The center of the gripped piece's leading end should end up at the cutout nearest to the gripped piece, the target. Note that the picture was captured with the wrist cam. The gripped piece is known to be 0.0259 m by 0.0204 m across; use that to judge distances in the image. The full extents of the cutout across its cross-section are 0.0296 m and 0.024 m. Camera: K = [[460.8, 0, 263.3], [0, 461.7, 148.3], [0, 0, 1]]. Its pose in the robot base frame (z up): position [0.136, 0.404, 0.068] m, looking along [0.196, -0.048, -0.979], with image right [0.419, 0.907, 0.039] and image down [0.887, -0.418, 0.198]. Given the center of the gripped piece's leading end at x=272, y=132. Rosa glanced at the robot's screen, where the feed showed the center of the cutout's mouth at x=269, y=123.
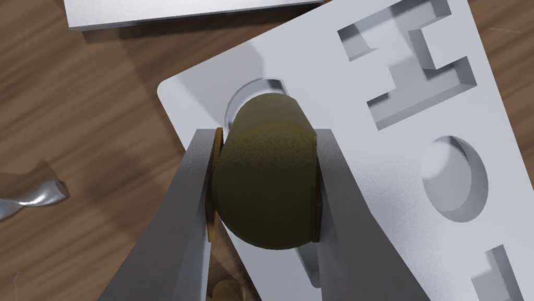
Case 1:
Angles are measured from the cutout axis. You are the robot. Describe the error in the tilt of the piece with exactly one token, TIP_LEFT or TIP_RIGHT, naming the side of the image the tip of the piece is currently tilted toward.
TIP_RIGHT
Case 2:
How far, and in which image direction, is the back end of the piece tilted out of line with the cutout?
2° to the left
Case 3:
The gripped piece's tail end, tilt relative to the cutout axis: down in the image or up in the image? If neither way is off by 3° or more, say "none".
none
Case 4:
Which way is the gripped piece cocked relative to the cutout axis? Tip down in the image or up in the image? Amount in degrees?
1° up
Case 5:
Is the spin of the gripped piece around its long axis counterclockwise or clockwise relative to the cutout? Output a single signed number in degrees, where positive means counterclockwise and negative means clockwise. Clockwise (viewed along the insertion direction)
-25
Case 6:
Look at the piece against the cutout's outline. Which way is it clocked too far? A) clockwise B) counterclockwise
A
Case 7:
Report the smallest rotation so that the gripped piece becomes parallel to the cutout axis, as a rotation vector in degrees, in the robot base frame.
[-2, 0, 0]
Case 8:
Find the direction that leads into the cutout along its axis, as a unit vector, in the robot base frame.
[0.00, 0.00, -1.00]
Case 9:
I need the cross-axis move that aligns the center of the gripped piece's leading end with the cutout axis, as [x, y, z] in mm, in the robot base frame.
[-1.8, 0.4, 0.0]
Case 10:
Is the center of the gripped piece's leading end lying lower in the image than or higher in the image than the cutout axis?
Lower
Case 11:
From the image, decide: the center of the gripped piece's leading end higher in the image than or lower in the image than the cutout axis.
Lower
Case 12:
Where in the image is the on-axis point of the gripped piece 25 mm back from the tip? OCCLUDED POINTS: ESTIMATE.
x=274, y=150
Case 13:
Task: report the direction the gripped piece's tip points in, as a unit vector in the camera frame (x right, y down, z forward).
[0.00, -0.22, 0.98]
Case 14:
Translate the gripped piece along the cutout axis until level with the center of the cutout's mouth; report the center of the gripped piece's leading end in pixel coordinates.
x=270, y=128
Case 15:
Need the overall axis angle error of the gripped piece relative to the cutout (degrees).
2
